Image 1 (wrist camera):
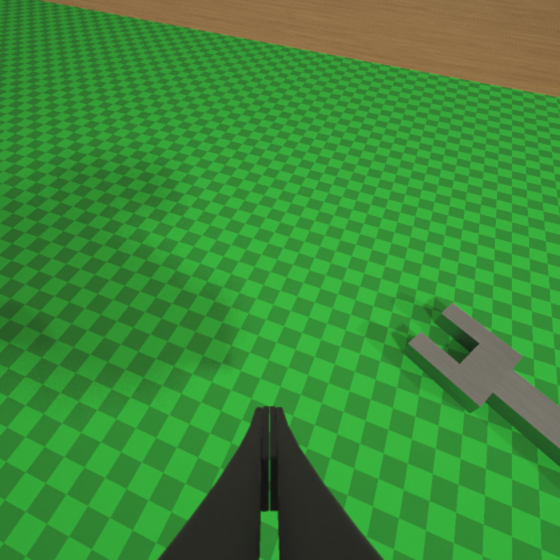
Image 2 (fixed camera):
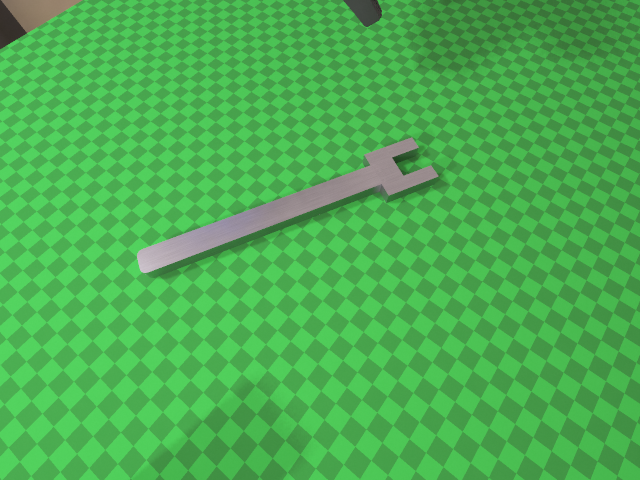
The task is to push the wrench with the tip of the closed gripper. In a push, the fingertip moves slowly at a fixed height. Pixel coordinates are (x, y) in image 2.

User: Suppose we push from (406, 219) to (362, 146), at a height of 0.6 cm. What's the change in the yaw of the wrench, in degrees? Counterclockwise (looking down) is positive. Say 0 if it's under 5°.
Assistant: 26
